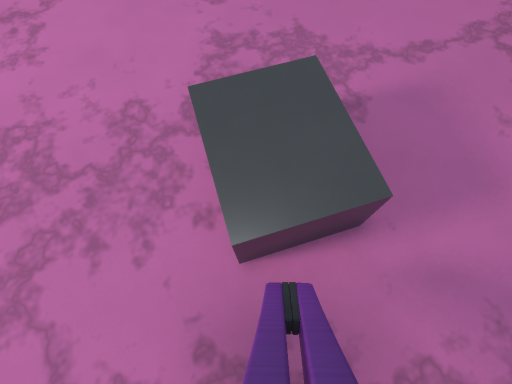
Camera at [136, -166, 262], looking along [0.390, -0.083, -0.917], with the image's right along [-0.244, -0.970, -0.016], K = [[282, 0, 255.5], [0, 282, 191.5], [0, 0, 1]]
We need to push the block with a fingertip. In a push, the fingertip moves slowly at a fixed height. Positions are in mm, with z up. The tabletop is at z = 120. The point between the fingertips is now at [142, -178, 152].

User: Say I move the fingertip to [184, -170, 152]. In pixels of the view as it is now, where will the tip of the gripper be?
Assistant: [242, 190]

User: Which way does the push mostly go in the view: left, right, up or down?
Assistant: up

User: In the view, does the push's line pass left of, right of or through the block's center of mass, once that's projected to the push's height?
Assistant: Left of it

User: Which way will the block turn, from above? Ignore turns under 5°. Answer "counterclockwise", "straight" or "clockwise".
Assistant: clockwise
